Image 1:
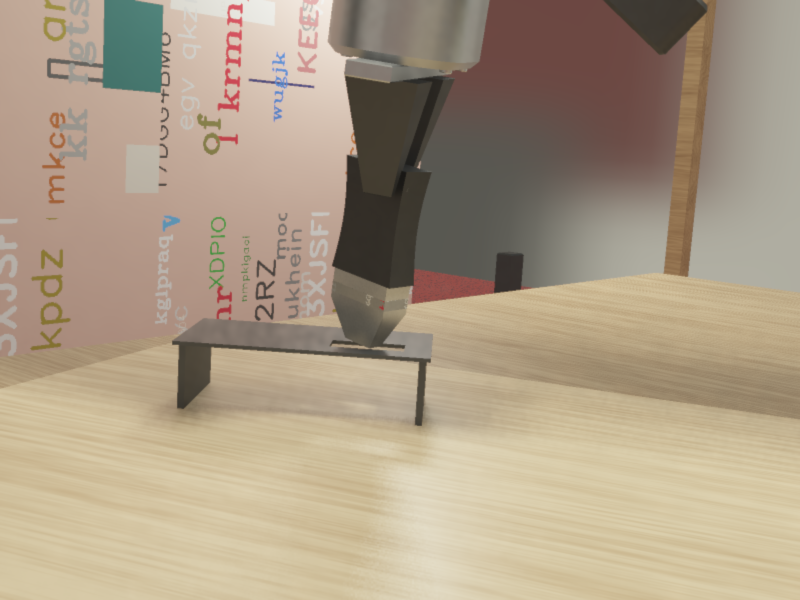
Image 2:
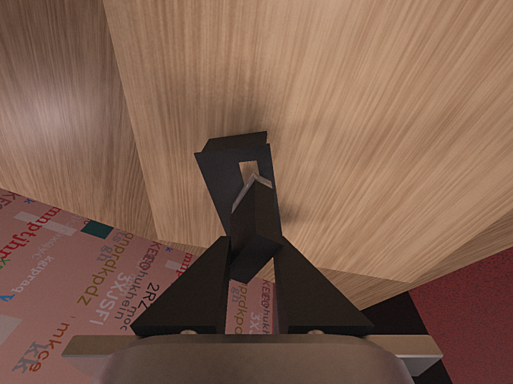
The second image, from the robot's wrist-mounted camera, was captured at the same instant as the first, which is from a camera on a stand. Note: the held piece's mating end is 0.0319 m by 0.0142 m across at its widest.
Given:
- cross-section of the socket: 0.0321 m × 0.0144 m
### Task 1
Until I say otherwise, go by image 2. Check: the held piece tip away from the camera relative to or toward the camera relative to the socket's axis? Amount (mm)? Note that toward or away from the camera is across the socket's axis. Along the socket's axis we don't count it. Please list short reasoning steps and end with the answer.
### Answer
Image 2: tip at (251, 182), socket at (251, 178)
Image 1: tip at (362, 342), socket at (367, 345)
Let g be the gap along the axis, d the offset away from image 2's camera, and s the offset to the right in image 2
s ≈ 0.7 mm
In image 2 it looks 2.6 mm out along the axis: 0.58 g + 0.81 d = 2.6
In image 1 it looks 1.4 mm out along the axis: 0.98 g + 0.07 d - 0.18 s = 1.4
Solving: g = 1.4 mm, d = 2.2 mm
So: Away, 2.2 mm
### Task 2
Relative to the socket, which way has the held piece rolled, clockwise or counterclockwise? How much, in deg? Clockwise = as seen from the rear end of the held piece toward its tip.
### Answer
Clockwise, 40 degrees
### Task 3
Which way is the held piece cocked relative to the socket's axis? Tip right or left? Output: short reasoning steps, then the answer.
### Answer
Tip at (251, 182)
50 mm back along its center line: (251, 223)
If it were straight, that would be at (243, 229)
The difference has a component of 6.4 px right
At about 1.63 px/mm, that's 6.4 / 1.63 = 3.9 mm
Its rear end leans asin(3.9 / 50) = 4° that way, so its tip points left
So: Left
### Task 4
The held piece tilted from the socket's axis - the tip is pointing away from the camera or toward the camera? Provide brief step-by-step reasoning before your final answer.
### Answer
Tip at (251, 182)
50 mm back along its center line: (251, 223)
If it were straight, that would be at (243, 229)
The difference has a component of 6.6 px toward the camera
At about 1.08 px/mm, that's 6.6 / 1.08 = 6.1 mm
Its rear end leans asin(6.1 / 50) = 7° that way, so its tip points away from the camera
So: Away
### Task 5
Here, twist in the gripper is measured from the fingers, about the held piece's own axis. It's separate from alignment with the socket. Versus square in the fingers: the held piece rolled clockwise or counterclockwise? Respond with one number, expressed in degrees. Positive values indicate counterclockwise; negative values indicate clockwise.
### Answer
-30
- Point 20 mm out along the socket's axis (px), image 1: (370, 300)
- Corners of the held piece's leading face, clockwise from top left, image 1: (345, 337), (356, 335), (380, 346), (369, 348)
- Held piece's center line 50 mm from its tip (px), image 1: (378, 230)
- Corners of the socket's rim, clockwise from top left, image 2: (238, 162), (256, 160), (262, 193), (246, 194)
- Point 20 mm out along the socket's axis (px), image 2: (248, 194)
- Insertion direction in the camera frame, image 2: [0.09, -0.64, 0.76]
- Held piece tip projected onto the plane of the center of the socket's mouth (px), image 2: (251, 181)
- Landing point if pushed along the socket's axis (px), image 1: (362, 345)
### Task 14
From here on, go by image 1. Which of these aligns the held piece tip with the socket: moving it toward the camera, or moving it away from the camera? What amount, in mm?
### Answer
Toward, 0.3 mm
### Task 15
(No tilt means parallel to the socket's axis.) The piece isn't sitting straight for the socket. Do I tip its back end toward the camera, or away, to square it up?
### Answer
Away
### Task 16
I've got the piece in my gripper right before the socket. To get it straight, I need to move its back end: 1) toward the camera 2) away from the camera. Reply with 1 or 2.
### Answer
2
